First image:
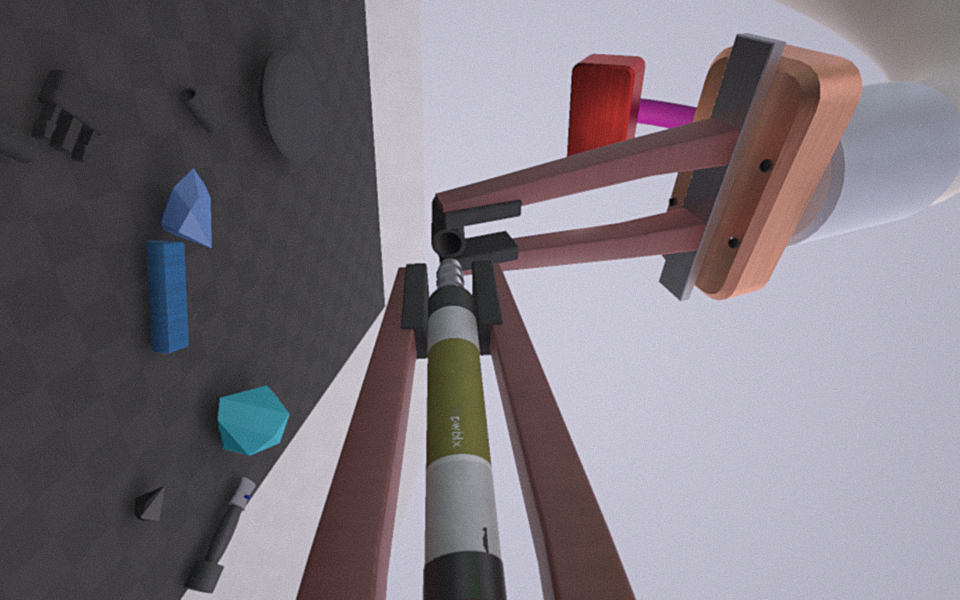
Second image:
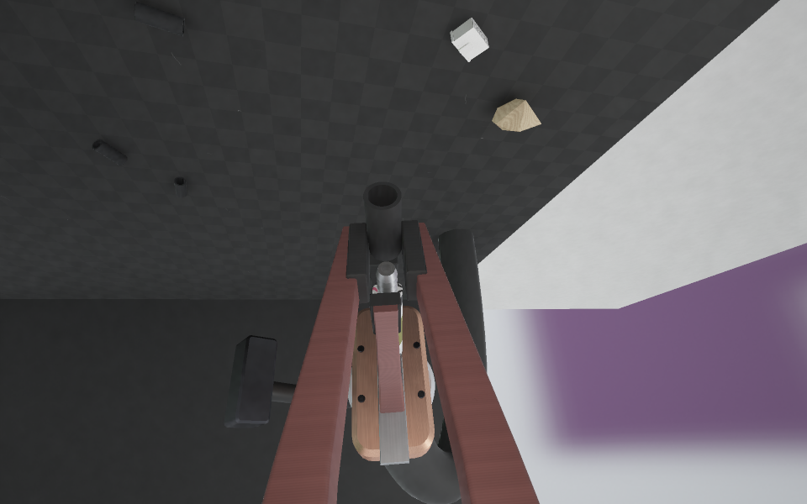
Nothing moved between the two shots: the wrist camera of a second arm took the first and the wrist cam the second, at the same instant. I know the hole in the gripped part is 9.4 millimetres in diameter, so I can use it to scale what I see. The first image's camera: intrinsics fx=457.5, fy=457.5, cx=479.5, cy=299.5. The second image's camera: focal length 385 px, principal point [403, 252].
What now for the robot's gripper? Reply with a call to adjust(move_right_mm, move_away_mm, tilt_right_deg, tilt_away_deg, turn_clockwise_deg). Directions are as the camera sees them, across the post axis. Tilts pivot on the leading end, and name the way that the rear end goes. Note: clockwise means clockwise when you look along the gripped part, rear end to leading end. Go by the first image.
adjust(0.0, 0.0, 0, 0, 0)
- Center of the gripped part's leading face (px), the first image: [448, 243]
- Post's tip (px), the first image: [449, 267]
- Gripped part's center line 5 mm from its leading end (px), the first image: [448, 236]
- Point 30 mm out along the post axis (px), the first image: [447, 221]
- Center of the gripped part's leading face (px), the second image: [385, 248]
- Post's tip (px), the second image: [386, 268]
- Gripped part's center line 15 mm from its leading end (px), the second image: [383, 222]
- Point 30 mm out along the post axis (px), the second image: [383, 221]
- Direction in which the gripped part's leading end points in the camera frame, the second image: [-0.01, 0.57, 0.82]
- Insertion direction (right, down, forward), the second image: [-0.01, 0.57, 0.82]
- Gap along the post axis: 14.3 mm
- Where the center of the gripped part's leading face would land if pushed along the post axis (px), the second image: [386, 268]
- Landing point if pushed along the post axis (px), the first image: [449, 267]
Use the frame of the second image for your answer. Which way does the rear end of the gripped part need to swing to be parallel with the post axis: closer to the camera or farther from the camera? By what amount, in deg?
0°
